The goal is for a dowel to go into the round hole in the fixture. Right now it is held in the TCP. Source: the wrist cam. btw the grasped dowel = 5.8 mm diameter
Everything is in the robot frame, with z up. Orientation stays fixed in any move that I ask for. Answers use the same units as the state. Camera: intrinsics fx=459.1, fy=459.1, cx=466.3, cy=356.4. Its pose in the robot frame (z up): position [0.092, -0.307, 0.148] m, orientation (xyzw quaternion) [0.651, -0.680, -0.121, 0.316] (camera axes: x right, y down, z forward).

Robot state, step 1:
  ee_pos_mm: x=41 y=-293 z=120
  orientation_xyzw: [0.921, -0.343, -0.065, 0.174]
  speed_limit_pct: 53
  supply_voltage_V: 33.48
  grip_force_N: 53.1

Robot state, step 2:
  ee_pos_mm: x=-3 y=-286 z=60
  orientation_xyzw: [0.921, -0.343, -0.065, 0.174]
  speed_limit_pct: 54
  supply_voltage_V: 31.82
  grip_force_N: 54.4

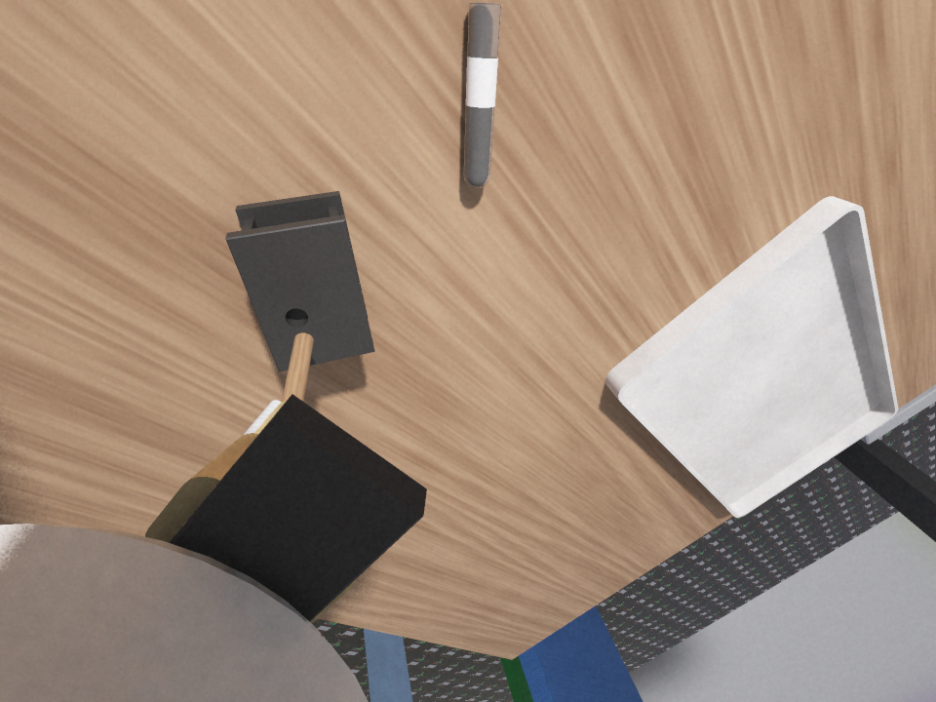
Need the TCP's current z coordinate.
60

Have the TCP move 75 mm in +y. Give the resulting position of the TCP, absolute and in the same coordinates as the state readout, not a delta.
x=-3 y=-211 z=60

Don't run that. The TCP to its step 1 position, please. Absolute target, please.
x=41 y=-293 z=120

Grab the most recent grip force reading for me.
54.4 N

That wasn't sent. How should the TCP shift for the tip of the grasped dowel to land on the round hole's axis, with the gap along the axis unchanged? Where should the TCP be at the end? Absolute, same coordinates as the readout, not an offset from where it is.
x=-2 y=-284 z=60
